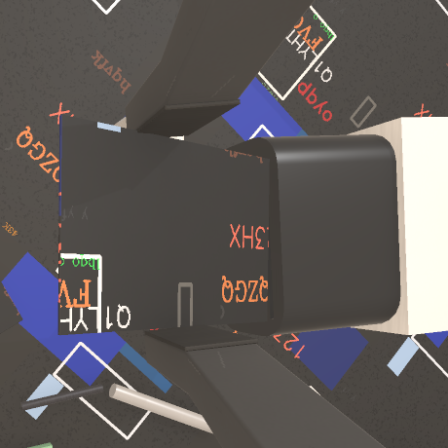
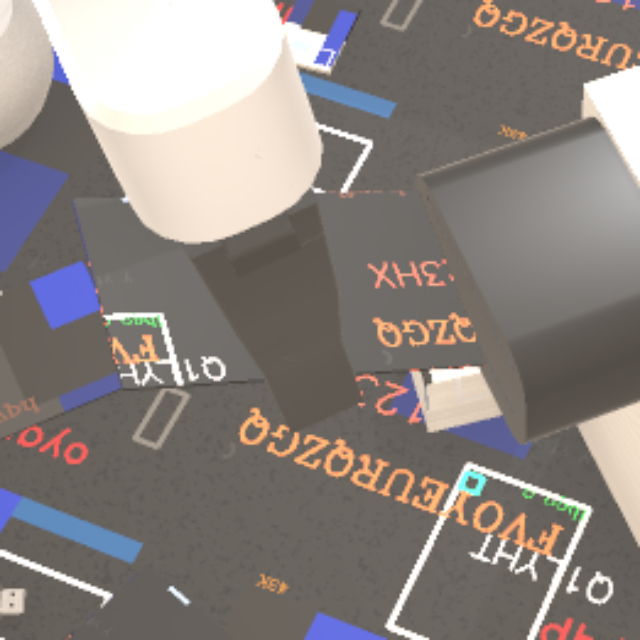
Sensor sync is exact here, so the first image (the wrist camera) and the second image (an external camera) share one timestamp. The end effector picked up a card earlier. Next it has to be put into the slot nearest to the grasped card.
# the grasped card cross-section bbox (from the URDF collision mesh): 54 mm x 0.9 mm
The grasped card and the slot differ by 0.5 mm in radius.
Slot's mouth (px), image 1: [268, 239]
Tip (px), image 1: [267, 240]
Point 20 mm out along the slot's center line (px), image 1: [216, 243]
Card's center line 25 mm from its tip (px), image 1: [219, 237]
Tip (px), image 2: [451, 275]
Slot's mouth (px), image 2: [469, 282]
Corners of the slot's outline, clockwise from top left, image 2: [427, 197], [513, 366], [513, 371], [428, 202]
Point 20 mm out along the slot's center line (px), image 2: [392, 309]
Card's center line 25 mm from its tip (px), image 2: [353, 280]
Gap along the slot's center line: 5 mm
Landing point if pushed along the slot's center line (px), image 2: [469, 269]
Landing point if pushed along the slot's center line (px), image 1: [279, 239]
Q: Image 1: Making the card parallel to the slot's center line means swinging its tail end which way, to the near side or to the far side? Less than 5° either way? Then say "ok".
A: Far side
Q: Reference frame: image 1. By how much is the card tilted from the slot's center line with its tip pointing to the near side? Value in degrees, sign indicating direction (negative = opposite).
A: -20.7
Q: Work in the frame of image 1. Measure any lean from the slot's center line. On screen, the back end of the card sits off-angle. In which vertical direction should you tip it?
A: Down
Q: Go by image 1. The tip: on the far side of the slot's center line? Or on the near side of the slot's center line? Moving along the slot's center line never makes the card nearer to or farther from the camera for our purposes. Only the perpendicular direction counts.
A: Near side
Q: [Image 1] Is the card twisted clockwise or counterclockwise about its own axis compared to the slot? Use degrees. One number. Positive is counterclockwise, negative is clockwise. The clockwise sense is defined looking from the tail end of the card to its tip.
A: 0.0
